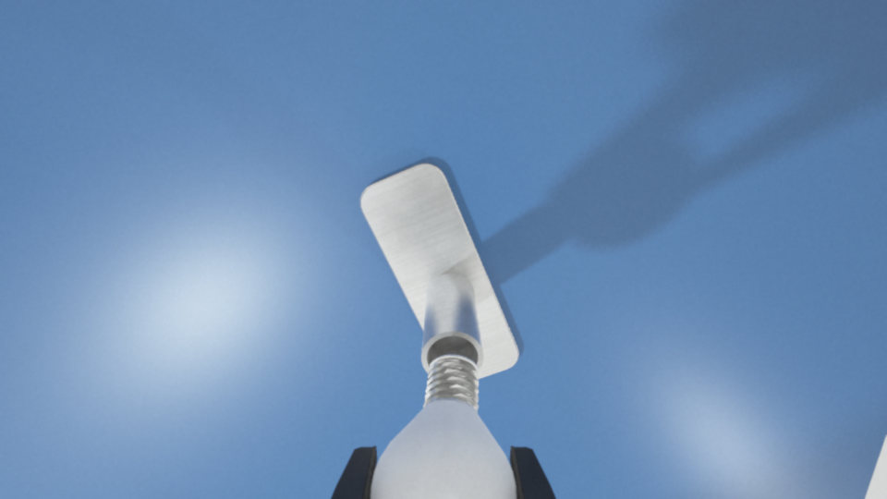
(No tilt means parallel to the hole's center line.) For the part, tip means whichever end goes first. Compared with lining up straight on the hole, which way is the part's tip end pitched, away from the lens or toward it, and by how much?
Toward the lens, 17°
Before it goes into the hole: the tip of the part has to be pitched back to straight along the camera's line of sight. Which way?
Away from the lens
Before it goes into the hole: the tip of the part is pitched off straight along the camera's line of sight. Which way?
Toward the lens
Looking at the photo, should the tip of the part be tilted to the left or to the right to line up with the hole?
To the left.
